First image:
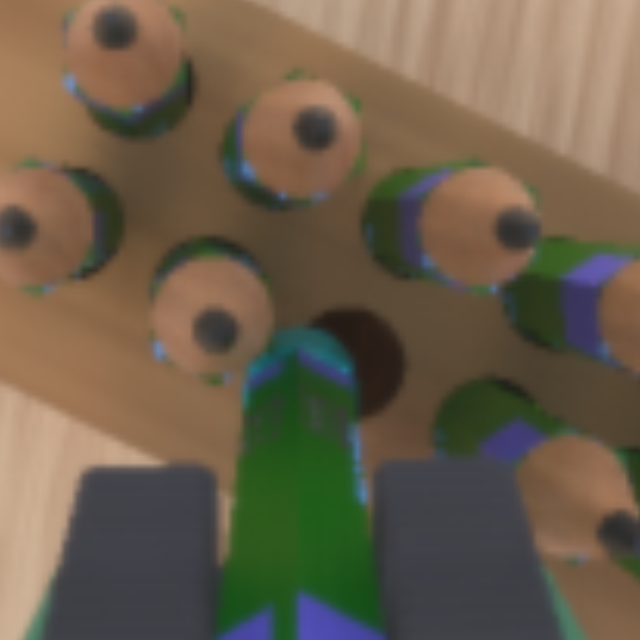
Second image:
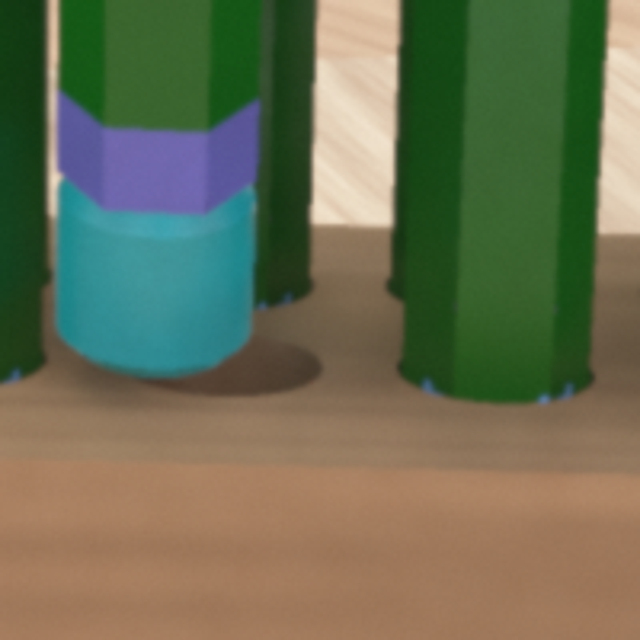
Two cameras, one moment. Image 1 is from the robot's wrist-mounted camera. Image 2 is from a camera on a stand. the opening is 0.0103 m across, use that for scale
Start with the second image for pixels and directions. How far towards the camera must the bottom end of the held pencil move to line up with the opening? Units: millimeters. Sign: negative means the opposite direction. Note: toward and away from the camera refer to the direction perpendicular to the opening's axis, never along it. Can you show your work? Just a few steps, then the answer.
Leading end at (153, 341), opening at (223, 364)
Gap along the axis ≈ 2.1 mm
Pushed straight in, it lands at (152, 381)
Its miss has a component of 19.1 px towards the camera
Scale that way ≈ 6.28 px/mm
Offset = 19.1 / 6.28 = 3.0 mm
=> -3.0
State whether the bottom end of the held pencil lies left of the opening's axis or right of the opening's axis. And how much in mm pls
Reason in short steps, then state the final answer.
Leading end at (153, 341), opening at (223, 364)
Gap along the axis ≈ 2.1 mm
Pushed straight in, it lands at (152, 381)
Its miss has a component of 69.8 px left
Scale that way ≈ 19.73 px/mm
Offset = 69.8 / 19.73 = 3.5 mm
=> left, 3.5 mm
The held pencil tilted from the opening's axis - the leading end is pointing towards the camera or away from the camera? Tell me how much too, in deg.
away, 9°
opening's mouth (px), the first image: (348, 364)
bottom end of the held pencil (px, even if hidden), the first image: (299, 379)
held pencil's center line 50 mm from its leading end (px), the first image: (300, 590)
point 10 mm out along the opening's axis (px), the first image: (360, 375)
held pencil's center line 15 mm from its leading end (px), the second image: (158, 65)
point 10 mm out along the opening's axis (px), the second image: (226, 175)
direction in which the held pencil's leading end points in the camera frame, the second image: [-0.09, 0.82, 0.57]
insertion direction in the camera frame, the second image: [-0.07, 0.90, 0.43]
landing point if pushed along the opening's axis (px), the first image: (298, 376)
